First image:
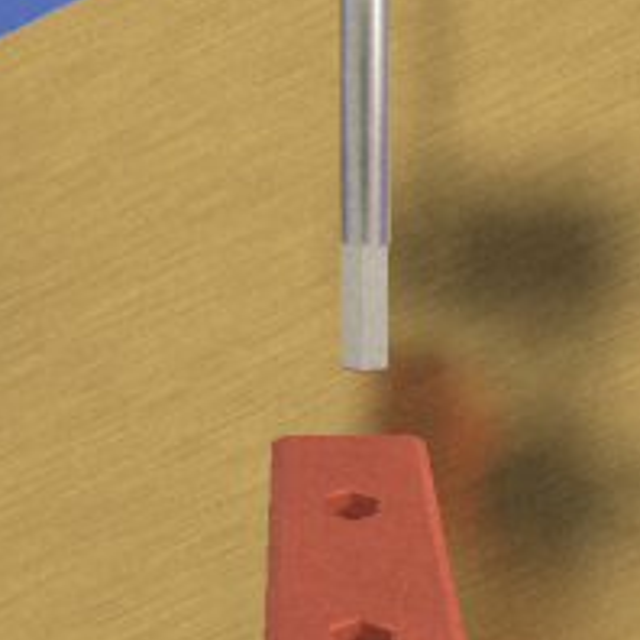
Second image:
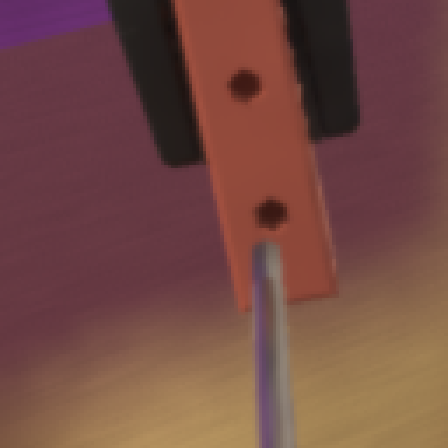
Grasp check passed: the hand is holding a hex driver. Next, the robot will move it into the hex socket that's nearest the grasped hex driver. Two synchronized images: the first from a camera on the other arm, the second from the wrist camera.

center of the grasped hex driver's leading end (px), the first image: (365, 368)
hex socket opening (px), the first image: (351, 503)
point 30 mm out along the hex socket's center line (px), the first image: (354, 139)
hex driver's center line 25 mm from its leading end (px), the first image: (365, 57)
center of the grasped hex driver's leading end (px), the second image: (265, 252)
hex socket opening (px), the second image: (272, 215)
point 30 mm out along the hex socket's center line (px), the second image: (269, 280)
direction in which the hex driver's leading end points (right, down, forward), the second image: [0.00, -0.37, 0.93]
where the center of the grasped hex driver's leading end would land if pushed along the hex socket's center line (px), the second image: (267, 230)
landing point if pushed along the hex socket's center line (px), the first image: (364, 491)

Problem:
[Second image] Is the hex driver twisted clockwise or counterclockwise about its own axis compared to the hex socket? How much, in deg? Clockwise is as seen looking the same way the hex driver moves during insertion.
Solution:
Unclear from this view: probably between 24° clockwise and 4° counterclockwise. A closer look or another angle would help.

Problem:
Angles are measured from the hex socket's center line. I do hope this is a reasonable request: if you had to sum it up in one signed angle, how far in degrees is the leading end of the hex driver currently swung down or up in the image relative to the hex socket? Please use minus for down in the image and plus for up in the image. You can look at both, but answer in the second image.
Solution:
+13°

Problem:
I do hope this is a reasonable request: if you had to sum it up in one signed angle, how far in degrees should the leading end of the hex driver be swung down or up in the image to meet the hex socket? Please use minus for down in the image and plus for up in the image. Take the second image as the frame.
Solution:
-13°

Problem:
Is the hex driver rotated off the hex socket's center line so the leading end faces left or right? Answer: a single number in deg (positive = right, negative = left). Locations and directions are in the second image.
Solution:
-3

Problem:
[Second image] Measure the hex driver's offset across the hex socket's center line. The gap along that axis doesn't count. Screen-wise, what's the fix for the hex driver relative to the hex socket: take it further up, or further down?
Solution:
Take it further up on the screen.

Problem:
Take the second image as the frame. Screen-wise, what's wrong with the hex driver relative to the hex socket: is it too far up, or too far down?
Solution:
It's too far down on the screen.

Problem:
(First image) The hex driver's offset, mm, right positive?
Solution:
1.0 mm

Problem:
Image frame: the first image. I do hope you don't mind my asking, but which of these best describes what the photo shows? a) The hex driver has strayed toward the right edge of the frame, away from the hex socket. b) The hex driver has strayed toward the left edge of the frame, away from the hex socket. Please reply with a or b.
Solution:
a

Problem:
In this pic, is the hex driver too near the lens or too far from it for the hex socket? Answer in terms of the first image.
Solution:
Too far

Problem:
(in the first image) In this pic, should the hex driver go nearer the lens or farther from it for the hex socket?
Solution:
Nearer
